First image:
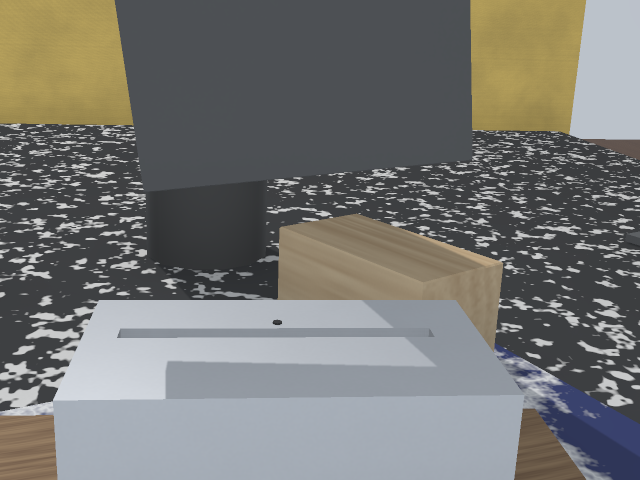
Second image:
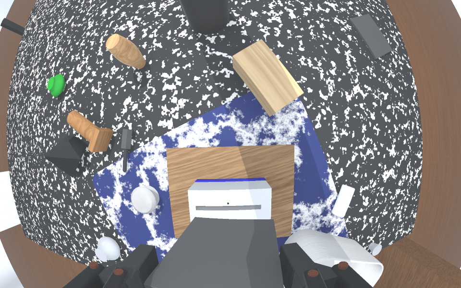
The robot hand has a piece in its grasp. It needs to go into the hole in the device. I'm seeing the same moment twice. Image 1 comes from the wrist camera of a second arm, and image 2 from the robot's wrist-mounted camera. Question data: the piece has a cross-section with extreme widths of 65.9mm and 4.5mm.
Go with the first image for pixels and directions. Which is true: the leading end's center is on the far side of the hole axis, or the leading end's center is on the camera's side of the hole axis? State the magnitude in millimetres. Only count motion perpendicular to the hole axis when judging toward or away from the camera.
far side, 1.6 mm
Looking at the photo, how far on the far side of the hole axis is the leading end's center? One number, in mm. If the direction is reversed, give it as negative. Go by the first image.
+1.6
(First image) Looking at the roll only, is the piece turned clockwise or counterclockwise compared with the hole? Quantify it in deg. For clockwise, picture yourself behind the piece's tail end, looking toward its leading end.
0 degrees
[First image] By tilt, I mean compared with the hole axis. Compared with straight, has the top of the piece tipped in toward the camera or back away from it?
It has tipped 2 degrees in toward the camera.
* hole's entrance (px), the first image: (278, 332)
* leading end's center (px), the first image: (309, 173)
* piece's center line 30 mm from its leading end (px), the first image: (297, 20)
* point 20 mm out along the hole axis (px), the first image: (280, 242)
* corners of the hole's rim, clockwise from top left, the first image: (120, 328), (429, 327), (434, 336), (116, 337)
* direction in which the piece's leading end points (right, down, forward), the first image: [0.08, 0.94, 0.32]
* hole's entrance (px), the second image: (228, 208)
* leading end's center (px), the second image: (233, 221)
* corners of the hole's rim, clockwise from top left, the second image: (195, 205), (261, 204), (261, 209), (195, 210)
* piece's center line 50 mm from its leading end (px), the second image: (222, 258)
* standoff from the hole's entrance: 34.1 mm
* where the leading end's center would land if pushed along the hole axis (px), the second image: (233, 206)
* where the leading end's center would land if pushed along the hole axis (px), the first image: (304, 330)
